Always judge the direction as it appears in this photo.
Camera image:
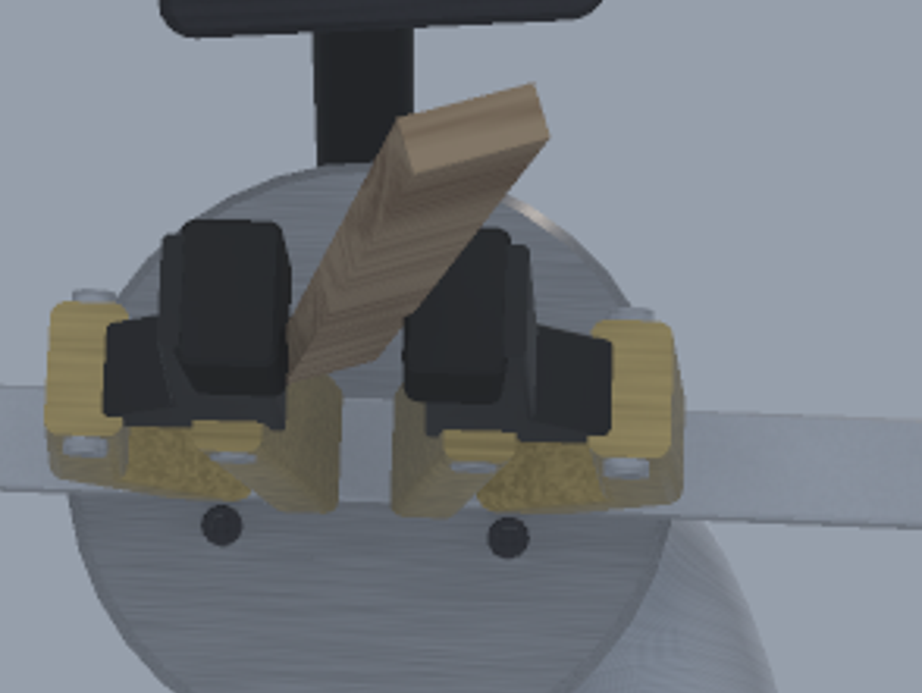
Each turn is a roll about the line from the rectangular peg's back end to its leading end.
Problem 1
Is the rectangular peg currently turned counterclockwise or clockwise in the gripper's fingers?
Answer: counterclockwise

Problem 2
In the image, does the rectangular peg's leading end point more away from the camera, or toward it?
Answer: toward

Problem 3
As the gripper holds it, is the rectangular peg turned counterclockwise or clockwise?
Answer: counterclockwise
